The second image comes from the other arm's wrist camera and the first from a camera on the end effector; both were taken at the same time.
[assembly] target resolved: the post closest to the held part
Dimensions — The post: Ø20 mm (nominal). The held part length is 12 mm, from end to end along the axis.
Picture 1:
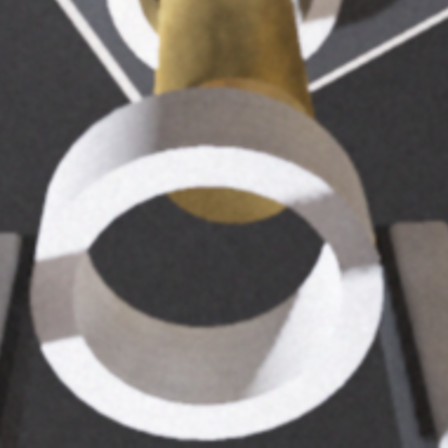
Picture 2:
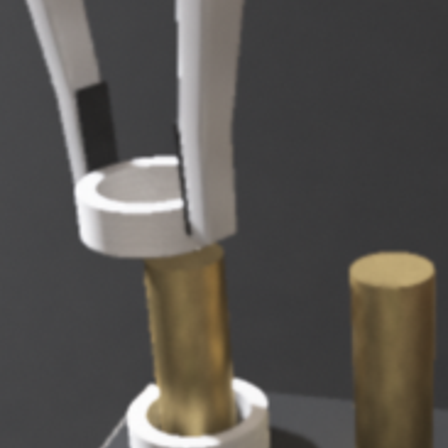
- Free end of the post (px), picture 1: [235, 152]
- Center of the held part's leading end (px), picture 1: [206, 227]
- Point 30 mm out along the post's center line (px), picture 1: [245, 336]
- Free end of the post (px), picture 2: [183, 254]
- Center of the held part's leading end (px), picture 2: [156, 228]
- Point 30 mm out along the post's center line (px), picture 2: [173, 139]
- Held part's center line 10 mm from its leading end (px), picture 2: [153, 190]
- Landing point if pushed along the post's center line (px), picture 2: [159, 256]
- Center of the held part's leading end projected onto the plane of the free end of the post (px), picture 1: [205, 186]
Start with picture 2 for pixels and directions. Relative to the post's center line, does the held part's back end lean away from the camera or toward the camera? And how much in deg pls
0°
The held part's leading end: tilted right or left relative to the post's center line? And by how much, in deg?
0°
